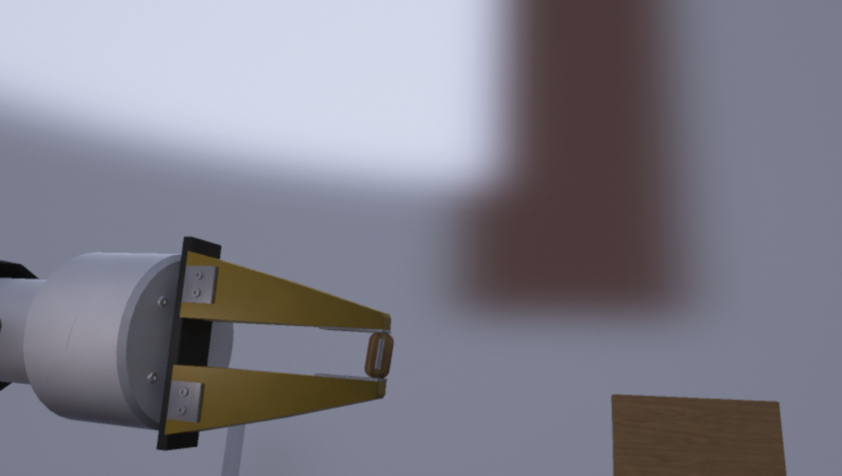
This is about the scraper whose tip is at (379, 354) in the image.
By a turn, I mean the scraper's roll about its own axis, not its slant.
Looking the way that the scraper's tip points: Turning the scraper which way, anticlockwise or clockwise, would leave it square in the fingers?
Clockwise
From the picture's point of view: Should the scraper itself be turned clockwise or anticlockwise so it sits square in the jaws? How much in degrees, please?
5° anticlockwise
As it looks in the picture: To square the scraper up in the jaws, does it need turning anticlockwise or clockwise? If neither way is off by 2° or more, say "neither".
Anticlockwise
